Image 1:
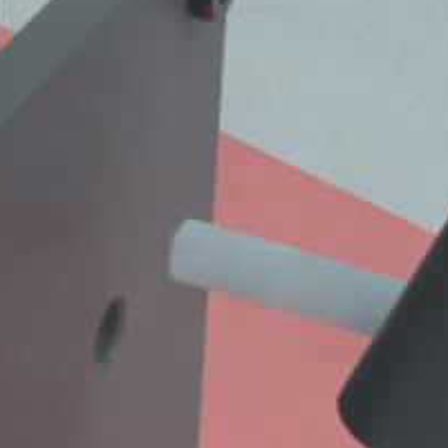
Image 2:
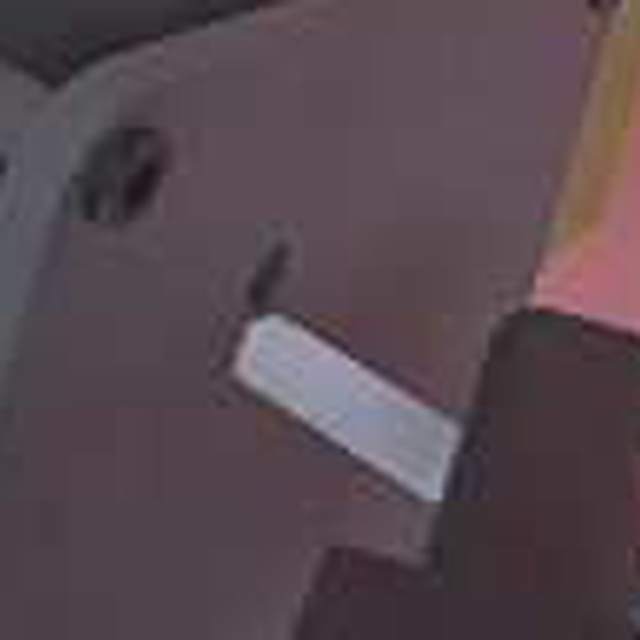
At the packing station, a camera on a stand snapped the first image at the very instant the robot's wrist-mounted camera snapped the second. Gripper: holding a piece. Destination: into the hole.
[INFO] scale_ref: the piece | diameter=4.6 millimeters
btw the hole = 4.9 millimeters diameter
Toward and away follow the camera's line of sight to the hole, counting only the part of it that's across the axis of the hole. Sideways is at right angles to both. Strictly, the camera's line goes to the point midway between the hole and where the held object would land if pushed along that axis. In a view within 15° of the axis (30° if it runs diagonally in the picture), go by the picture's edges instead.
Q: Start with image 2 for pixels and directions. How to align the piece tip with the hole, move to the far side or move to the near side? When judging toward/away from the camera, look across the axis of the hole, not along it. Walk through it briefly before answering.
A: Image 2: tip at (250, 340), hole at (273, 275)
Image 1: tip at (173, 246), hole at (111, 331)
Let g be the gap along the axis, d the offset away from image 2's camera, and s the offset downward in image 2
s ≈ 4.4 mm
In image 2 it looks 0.7 mm out along the axis: 0.9 g + 0.44 d - 0.01 s = 0.7
In image 1 it looks -7.3 mm across the axis (down is positive): 1.0 d + 0.09 s = -7.3
Solving: g = 4.6 mm, d = -7.7 mm
=> far side
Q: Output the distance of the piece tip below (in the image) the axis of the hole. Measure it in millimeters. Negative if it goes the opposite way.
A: +4.4
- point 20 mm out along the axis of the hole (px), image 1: (359, 401)
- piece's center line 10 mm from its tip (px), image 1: (297, 282)
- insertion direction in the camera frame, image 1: [-0.92, -0.26, 0.31]
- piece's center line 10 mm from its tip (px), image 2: (362, 411)
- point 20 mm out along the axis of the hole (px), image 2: (494, 393)
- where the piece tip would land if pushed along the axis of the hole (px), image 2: (199, 312)
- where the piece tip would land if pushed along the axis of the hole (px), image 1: (116, 230)
